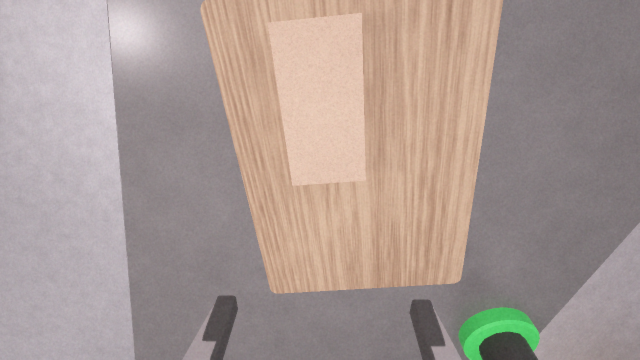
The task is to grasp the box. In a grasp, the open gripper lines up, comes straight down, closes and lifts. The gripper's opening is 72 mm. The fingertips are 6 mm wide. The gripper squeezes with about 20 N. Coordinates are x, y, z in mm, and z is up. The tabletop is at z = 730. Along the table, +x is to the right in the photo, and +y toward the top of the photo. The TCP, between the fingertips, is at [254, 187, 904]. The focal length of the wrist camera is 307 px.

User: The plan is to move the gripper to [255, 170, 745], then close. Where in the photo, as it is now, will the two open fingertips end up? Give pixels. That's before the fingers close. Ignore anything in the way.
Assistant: [286, 170] and [367, 171]

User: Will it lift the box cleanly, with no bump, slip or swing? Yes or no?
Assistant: Yes

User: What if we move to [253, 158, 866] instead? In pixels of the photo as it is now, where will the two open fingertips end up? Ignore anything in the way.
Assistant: [259, 283] and [385, 285]

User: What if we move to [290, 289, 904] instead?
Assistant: [327, 30] and [609, 32]

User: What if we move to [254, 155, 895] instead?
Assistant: [250, 332] and [397, 335]

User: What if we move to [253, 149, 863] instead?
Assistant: [262, 290] and [384, 292]
